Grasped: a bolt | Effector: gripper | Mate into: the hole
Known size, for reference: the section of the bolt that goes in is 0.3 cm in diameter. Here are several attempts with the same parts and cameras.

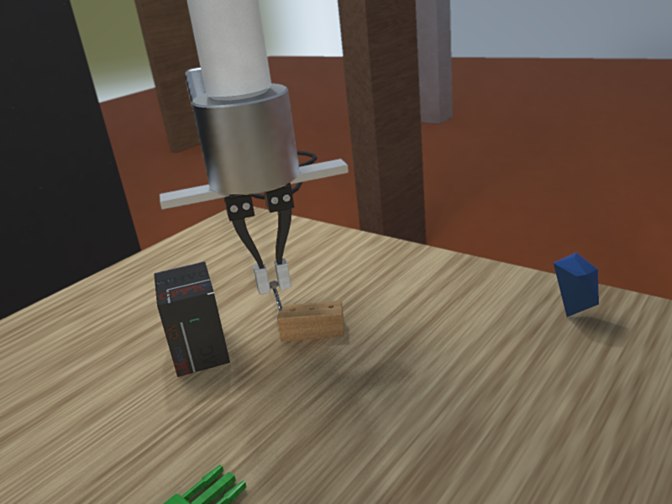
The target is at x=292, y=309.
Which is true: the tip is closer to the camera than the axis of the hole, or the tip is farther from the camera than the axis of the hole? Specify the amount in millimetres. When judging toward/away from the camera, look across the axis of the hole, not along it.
2.5 mm farther
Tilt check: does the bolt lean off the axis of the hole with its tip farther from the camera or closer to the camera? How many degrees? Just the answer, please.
1° farther
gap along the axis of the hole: 0.3 mm

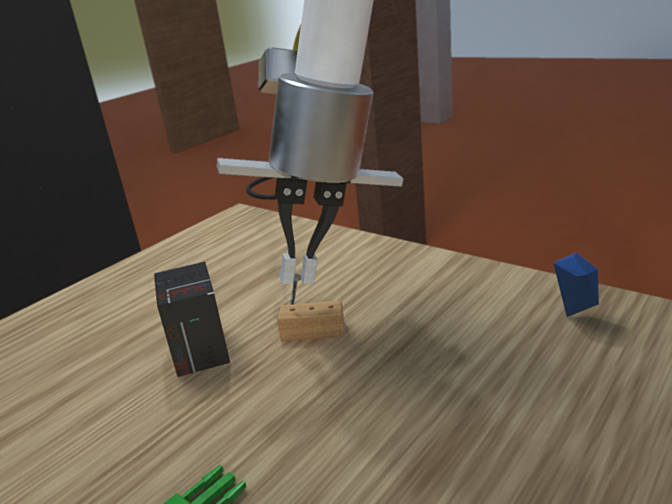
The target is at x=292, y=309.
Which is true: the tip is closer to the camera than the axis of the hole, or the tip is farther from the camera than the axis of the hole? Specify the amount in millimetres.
2.5 mm closer
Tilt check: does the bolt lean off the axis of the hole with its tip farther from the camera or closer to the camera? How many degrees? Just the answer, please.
1° closer
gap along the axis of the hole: 6.2 mm

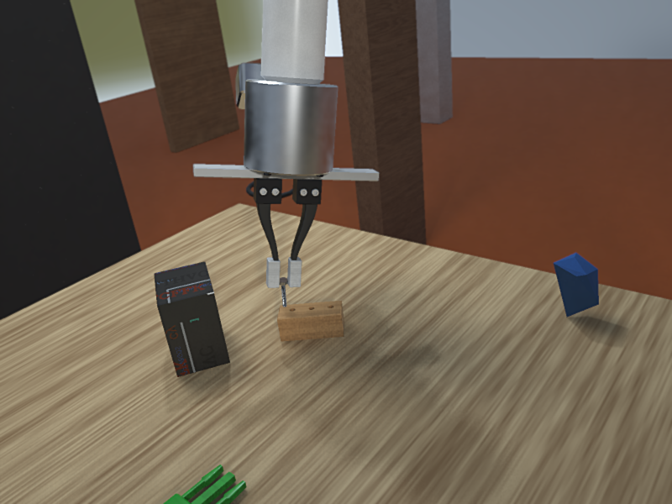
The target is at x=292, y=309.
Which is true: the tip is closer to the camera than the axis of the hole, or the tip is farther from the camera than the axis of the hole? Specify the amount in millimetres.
0.7 mm closer
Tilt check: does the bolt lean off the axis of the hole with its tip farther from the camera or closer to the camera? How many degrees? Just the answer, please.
6° farther
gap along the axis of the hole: 4.6 mm

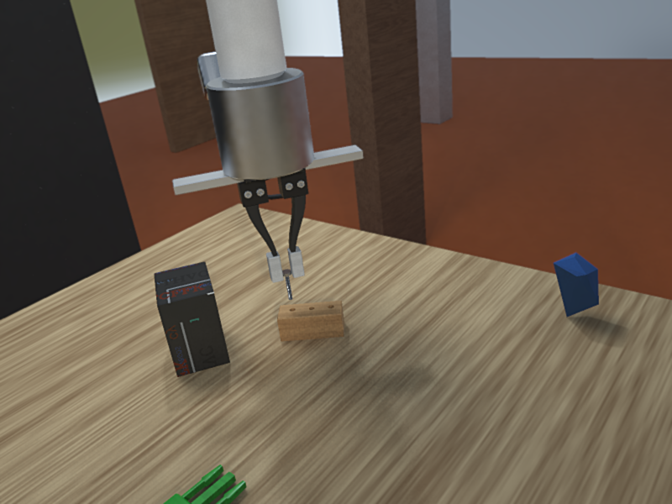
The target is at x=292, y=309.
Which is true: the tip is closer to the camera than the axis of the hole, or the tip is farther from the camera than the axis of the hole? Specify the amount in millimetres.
0.0 mm
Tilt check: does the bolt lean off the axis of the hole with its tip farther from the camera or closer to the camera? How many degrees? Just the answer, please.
0°
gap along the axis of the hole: 9.0 mm

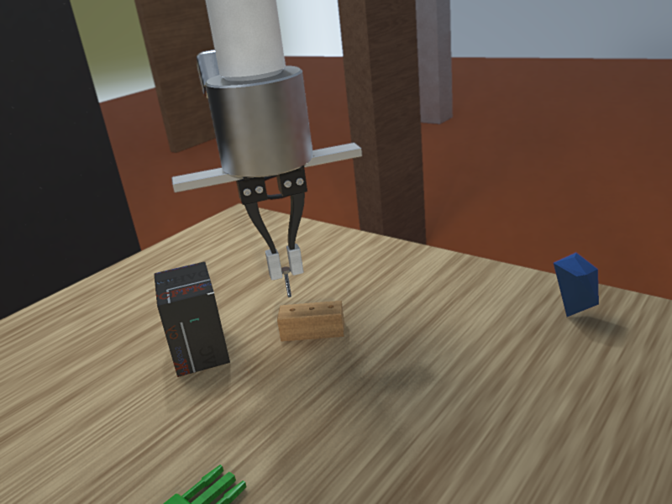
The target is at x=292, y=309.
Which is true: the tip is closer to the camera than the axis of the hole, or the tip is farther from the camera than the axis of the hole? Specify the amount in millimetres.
2.1 mm farther
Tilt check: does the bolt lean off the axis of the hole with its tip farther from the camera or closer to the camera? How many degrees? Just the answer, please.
0°
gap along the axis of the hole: 10.1 mm

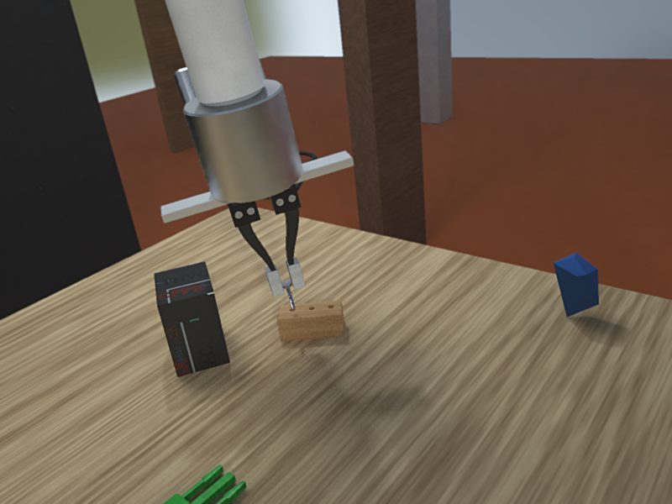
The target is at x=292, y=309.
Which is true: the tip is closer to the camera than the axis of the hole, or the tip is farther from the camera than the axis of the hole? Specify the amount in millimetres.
5.6 mm closer
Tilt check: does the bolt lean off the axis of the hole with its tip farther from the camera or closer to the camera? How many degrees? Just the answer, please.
9° farther
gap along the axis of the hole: 5.1 mm

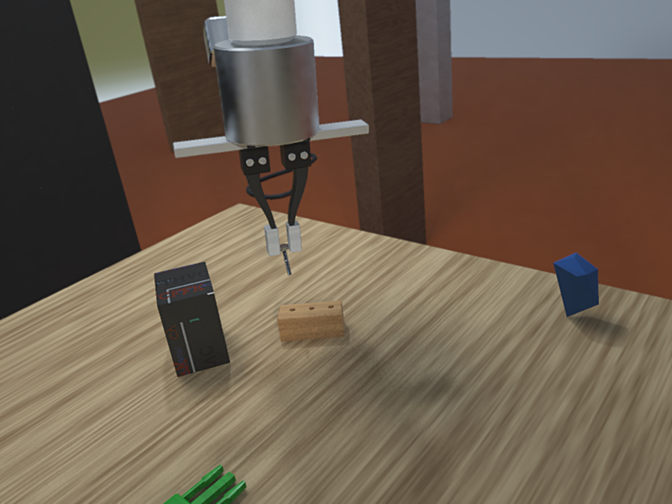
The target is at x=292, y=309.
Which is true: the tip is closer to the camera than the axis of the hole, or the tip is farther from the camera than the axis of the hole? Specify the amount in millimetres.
0.4 mm farther
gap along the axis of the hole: 29.0 mm
